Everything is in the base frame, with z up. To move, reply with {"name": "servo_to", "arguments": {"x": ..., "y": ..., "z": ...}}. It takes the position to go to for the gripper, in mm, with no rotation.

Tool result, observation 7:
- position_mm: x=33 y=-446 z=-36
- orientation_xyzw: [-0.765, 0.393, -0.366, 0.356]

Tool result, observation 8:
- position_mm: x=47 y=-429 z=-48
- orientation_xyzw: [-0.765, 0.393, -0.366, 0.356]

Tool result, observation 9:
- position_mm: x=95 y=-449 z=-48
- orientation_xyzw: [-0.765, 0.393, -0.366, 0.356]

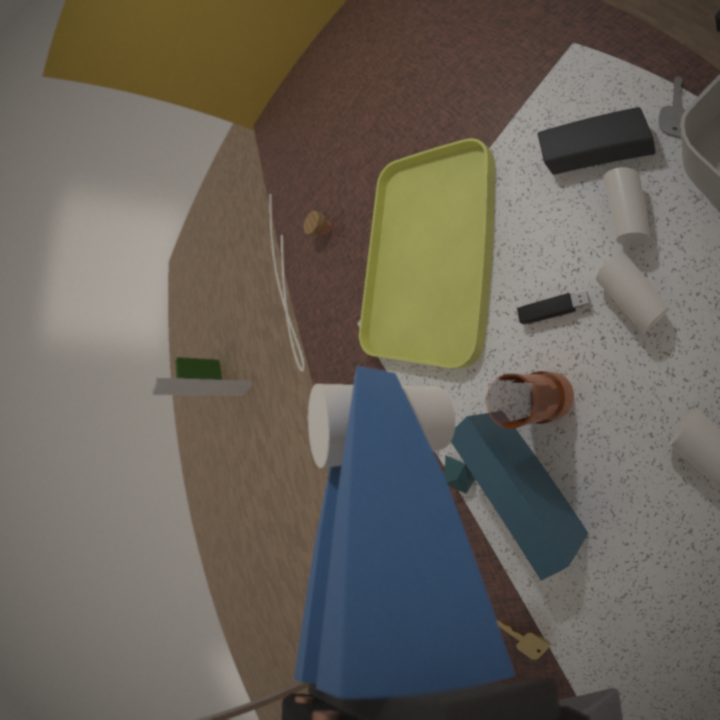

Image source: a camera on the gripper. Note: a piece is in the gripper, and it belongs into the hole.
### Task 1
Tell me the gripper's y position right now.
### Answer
-449

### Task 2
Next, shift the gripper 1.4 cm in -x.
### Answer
{"name": "servo_to", "arguments": {"x": 81, "y": -449, "z": -48}}

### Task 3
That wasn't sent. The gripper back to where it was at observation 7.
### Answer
{"name": "servo_to", "arguments": {"x": 33, "y": -446, "z": -36}}
